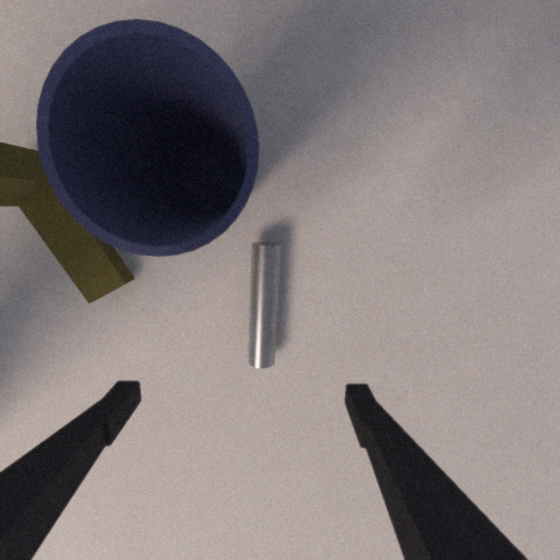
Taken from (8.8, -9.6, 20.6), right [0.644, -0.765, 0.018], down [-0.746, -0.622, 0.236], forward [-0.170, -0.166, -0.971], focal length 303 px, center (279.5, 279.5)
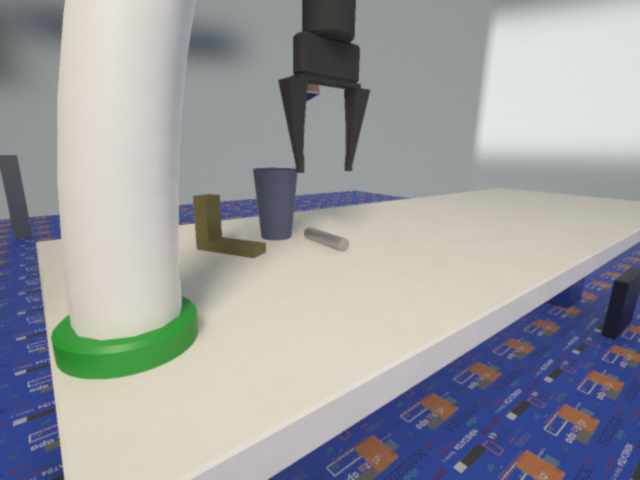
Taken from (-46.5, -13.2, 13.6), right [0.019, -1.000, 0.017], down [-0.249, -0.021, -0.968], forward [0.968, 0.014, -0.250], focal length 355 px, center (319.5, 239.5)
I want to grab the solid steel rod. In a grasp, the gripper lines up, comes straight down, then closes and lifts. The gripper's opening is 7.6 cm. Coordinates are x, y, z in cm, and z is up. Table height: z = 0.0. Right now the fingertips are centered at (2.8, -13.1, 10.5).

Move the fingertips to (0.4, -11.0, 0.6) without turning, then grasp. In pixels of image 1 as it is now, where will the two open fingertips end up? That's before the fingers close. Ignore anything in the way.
(157, 312) and (266, 314)

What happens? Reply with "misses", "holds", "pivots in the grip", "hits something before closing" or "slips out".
hits something before closing
